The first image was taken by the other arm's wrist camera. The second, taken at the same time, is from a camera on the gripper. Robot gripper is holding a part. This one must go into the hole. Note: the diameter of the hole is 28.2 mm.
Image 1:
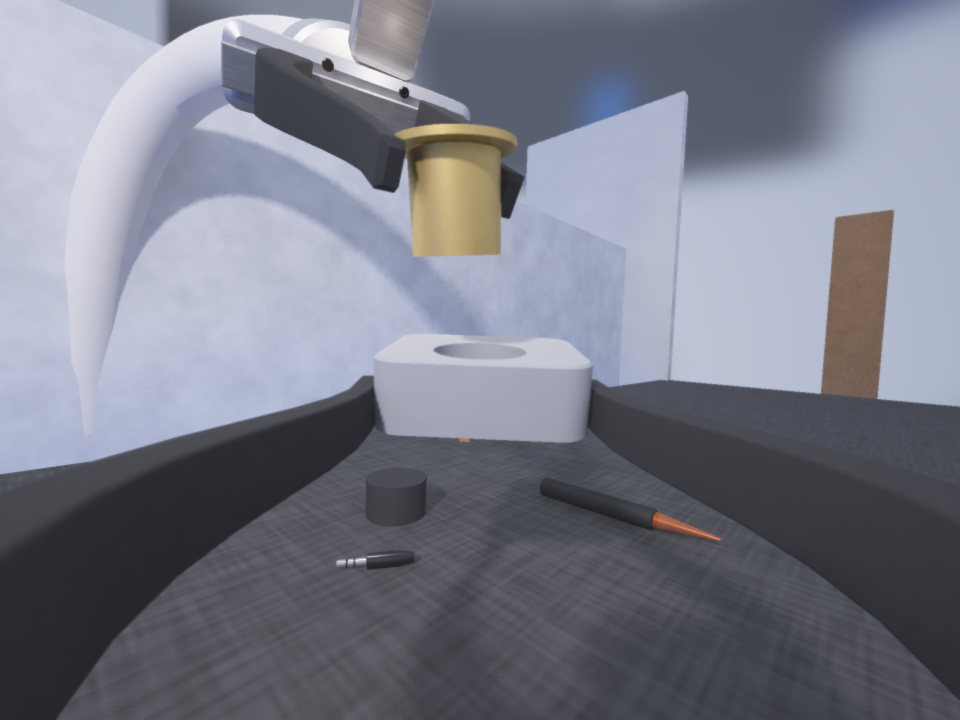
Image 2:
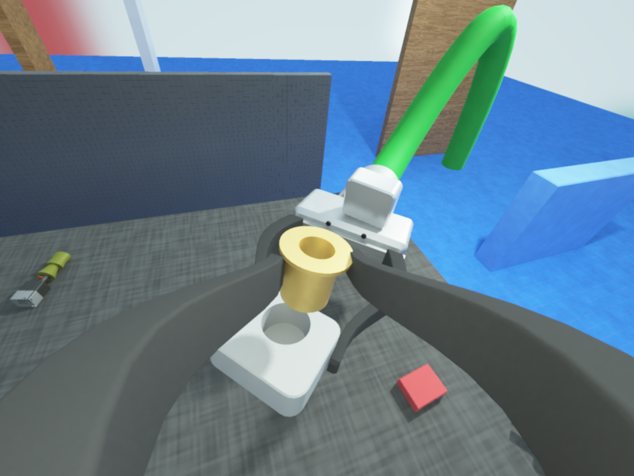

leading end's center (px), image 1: (457,255)
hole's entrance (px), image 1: (479,350)
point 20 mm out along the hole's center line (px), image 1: (482,283)
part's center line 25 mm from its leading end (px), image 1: (454,159)
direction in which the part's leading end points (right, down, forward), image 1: [0.02, 0.97, 0.26]
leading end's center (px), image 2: (304,293)
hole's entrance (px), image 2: (286,322)
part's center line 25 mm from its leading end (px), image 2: (315,254)
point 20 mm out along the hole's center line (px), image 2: (289,298)
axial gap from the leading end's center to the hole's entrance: 28 mm
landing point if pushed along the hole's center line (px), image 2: (298,326)
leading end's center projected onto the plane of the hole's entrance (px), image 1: (455,350)
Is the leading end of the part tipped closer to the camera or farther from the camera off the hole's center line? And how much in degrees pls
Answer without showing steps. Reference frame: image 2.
closer, 2.2°
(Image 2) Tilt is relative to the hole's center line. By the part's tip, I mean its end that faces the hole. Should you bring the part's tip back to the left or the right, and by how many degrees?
The right, 4.2°
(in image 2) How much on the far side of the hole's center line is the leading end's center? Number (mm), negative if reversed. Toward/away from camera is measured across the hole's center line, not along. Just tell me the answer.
-2
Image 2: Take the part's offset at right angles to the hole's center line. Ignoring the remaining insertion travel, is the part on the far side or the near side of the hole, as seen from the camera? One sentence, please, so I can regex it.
It is on the near side.
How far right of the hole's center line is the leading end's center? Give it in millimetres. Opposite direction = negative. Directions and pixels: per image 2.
7
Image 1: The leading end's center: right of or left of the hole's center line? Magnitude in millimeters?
left, 7 mm
